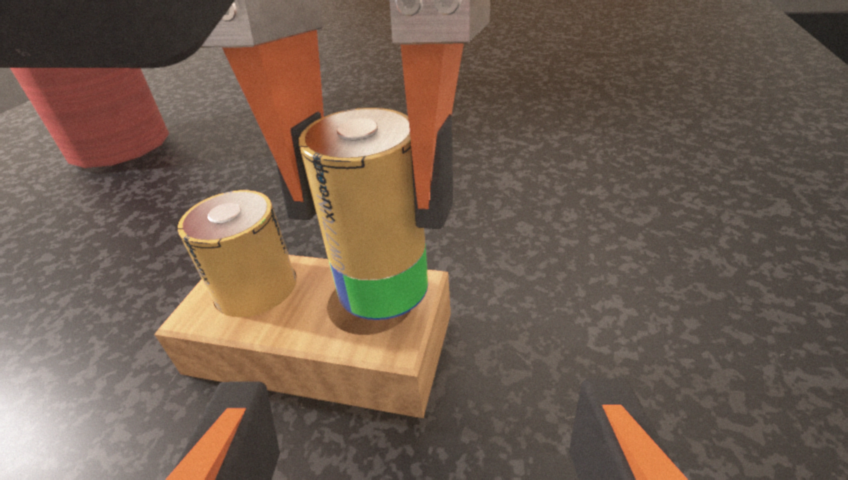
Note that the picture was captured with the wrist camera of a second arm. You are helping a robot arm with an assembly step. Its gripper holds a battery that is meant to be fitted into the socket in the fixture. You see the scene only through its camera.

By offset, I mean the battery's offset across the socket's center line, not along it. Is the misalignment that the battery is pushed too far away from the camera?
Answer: No

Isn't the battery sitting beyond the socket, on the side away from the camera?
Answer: No

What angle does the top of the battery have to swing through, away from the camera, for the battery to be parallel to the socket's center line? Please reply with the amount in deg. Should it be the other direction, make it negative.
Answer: 1

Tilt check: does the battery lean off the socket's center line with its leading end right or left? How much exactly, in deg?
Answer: 1° left
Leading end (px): (383, 286)
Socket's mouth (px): (370, 300)
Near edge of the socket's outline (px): (376, 333)
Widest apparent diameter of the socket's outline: 88 px
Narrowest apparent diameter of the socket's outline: 62 px
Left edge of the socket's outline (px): (327, 310)
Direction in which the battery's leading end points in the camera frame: [0.06, 0.78, 0.63]
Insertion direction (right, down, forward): [0.08, 0.78, 0.62]
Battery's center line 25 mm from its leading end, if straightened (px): (373, 231)
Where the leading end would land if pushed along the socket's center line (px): (387, 308)
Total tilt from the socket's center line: 1°
